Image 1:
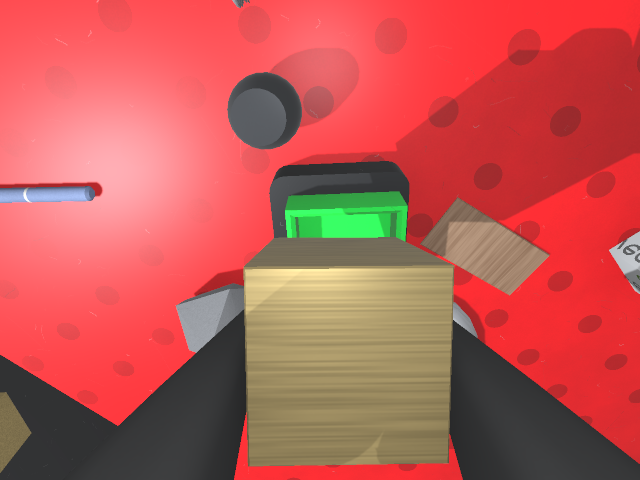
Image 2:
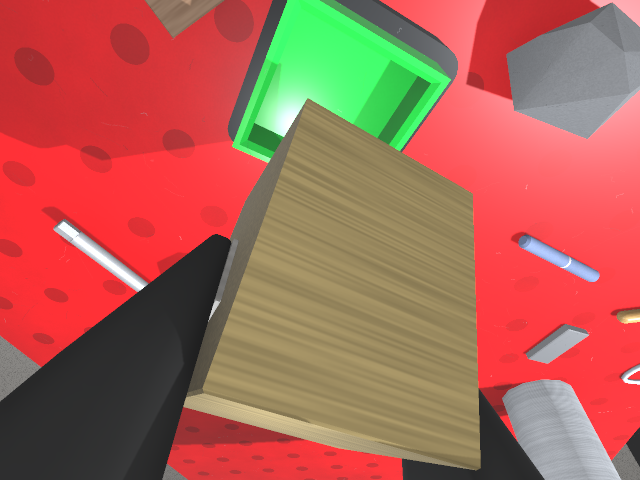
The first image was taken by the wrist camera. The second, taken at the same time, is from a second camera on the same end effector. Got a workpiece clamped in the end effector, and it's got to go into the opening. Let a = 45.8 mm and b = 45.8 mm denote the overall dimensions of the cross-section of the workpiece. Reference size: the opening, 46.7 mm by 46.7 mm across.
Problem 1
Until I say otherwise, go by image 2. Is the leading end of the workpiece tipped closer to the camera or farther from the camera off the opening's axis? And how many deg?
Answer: Closer, 17°
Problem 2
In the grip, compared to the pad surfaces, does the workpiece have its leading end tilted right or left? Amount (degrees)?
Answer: Right, 1°
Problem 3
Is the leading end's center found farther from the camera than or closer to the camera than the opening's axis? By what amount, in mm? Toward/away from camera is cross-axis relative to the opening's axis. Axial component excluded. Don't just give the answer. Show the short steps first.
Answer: Image 2: leading end at (345, 196), opening at (334, 115)
Image 1: leading end at (335, 297), opening at (346, 261)
Let g be the gap along the axis, d the offset away from image 2's camera, and s the offset to the right in image 2
s ≈ 2.6 mm
In image 2 it looks 21.5 mm out along the axis: 0.37 g + 0.93 d - 0.03 s = 21.5
In image 1 it looks 12.9 mm out along the axis: 0.51 g - 0.78 d + 0.37 s = 12.9
Solving: g = 36.6 mm, d = 8.6 mm
So: Farther, 8.6 mm
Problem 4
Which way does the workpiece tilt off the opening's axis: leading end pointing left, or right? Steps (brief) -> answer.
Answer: Leading end at (345, 196)
50 mm back along its center line: (304, 387)
If it were straight, that would be at (355, 363)
The difference has a component of 55.5 px left
At about 5.39 px/mm, that's 55.5 / 5.39 = 10.3 mm
Its rear end leans asin(10.3 / 50) = 12° that way, so its leading end points right
So: Right
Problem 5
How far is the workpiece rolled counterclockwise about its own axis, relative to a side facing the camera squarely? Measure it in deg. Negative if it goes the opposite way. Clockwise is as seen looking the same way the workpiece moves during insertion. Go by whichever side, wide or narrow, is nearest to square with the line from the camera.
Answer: -23
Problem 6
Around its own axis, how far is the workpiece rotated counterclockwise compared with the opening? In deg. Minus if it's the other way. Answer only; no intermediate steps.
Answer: -2
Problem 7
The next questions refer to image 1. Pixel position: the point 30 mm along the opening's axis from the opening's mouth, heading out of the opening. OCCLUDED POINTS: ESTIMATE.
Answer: (351, 299)
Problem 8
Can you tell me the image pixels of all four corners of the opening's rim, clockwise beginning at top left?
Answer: (294, 218), (397, 214), (393, 299), (301, 302)
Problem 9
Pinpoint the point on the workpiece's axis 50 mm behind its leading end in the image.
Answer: (346, 353)
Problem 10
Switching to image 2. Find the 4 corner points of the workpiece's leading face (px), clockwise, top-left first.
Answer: (308, 96), (472, 192), (368, 256), (245, 200)
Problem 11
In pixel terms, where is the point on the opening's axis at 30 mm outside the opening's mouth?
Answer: (335, 157)
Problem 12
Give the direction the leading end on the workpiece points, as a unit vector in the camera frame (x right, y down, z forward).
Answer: [0.20, -0.82, 0.54]
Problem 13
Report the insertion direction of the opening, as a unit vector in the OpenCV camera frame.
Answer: [0.02, -0.63, 0.77]
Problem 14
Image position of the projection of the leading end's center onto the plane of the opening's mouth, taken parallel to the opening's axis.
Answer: (342, 138)
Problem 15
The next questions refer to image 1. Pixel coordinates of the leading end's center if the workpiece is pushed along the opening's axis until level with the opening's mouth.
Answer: (332, 250)
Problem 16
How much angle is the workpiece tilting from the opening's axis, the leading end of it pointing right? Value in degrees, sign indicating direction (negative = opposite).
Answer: -3
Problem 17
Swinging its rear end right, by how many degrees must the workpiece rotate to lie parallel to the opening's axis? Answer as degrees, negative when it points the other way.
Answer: -3
